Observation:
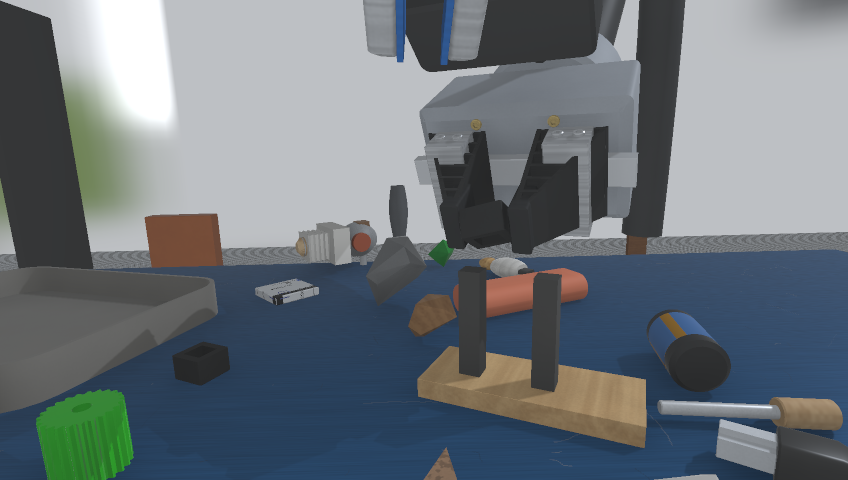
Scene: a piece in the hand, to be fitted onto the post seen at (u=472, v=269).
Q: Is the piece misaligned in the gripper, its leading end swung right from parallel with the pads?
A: Yes
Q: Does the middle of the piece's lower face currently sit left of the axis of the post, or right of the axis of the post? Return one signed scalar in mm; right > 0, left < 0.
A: 6.9
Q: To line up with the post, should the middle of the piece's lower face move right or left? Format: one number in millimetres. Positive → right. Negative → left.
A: -6.9
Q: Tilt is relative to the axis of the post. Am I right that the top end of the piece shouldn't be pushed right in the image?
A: No
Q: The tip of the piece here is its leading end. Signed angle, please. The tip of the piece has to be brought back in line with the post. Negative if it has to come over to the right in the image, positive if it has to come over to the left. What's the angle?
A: 6°
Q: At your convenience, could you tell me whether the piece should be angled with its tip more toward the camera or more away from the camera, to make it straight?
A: Away
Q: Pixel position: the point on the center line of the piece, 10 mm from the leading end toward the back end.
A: (487, 215)
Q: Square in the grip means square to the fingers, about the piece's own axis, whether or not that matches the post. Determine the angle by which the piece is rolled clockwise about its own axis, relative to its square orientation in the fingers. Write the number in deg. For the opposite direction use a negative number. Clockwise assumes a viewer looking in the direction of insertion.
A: 3
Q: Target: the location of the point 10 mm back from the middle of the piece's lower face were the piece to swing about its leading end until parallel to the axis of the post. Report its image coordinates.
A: (490, 213)
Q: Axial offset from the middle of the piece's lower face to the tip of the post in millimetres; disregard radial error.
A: 14.1 mm
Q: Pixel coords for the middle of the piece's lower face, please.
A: (490, 240)
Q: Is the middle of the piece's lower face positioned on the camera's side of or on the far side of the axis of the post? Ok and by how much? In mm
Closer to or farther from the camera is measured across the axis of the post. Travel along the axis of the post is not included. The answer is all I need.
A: Camera's side, 9.4 mm
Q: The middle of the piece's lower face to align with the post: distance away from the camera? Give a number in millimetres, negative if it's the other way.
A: 9.4
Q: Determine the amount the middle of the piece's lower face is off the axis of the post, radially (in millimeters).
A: 11.7 mm
